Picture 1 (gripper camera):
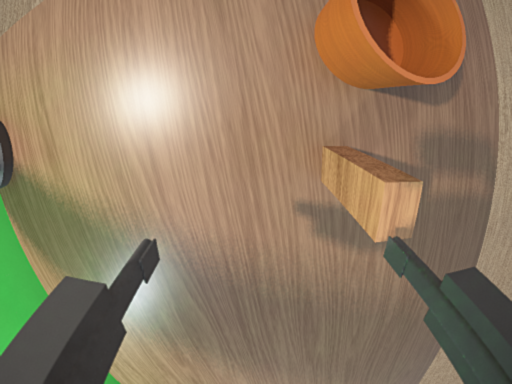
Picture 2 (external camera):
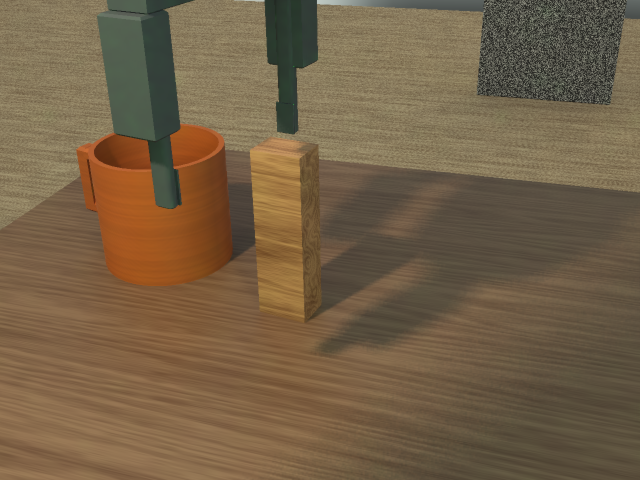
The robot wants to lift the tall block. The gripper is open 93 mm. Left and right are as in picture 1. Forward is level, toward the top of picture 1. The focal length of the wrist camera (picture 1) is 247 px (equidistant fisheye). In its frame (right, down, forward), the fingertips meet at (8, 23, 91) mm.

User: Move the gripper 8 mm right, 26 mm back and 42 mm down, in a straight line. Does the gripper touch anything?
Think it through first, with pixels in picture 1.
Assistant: Path of the gripper's tip: (277, 251) to (283, 249)
Height above the table: 116 mm to 75 mm
After 18 mm, a finger hits the tall block at (377, 238).
Answer: Yes.
